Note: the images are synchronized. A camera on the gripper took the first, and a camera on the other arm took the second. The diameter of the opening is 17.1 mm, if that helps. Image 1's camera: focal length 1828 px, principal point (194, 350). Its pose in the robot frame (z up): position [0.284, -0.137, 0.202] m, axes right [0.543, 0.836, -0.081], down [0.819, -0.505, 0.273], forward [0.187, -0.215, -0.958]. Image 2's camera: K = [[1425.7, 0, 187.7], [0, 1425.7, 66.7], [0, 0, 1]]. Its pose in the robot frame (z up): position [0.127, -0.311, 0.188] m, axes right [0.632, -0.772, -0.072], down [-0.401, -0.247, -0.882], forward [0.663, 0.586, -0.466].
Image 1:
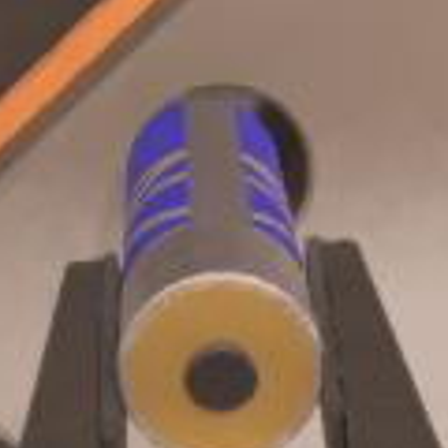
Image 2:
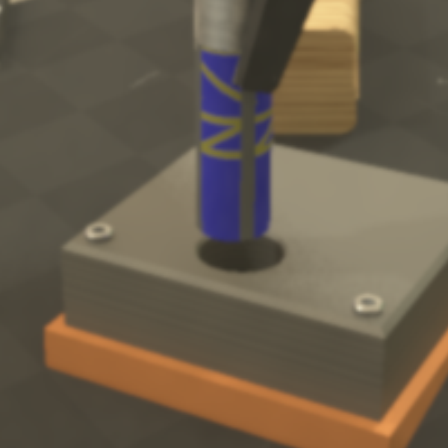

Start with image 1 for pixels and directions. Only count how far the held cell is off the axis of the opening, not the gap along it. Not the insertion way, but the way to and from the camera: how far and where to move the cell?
2.5 mm farther from the camera
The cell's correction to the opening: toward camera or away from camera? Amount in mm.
Away from camera, 2.5 mm.
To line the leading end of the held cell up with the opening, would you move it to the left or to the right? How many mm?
1.9 mm right
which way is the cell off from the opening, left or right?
left
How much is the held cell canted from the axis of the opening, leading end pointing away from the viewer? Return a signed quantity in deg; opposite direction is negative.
0
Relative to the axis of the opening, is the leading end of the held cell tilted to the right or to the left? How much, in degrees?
1 degree left
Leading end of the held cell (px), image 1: (202, 171)
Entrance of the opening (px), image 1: (222, 176)
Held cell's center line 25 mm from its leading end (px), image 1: (210, 256)
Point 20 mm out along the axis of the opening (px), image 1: (227, 238)
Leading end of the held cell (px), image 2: (233, 225)
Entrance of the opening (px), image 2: (241, 249)
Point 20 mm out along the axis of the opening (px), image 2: (241, 156)
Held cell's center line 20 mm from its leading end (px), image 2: (233, 130)
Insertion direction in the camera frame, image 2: [0.01, 0.93, 0.36]
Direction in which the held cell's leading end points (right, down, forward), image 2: [0.01, 0.94, 0.35]
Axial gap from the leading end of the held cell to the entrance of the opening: 6.6 mm
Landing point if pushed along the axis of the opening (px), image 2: (233, 256)
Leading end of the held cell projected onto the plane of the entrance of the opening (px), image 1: (201, 152)
